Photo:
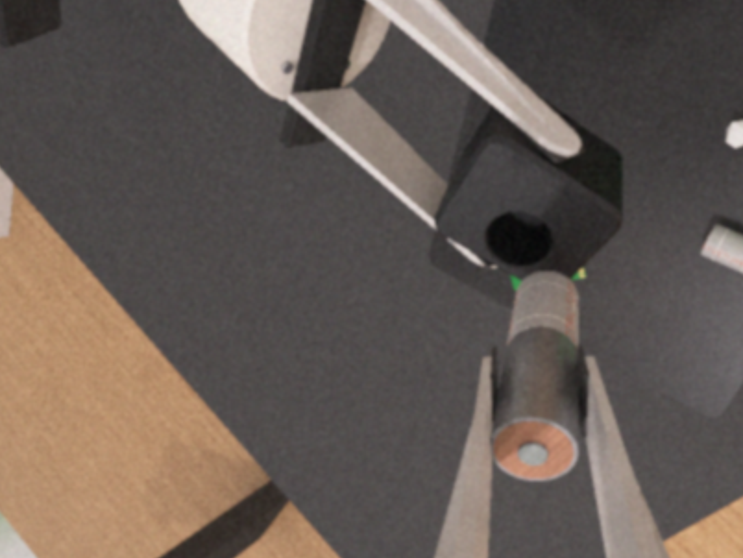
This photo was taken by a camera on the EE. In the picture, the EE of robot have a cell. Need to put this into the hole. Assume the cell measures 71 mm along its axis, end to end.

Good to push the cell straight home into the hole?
Not yet. Swing the cell's rear end 11 deg away from the camera, pivoting on its leading end. Shift the cell 12.8 mm left and 12.9 mm towards the camera. Then guide it straight in.
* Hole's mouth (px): (518, 241)
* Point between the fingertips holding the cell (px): (537, 376)
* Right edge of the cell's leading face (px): (577, 303)
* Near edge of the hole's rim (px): (523, 213)
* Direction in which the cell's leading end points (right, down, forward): [0.11, -0.55, 0.83]
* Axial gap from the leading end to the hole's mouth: 11.2 mm
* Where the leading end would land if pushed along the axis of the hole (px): (550, 276)
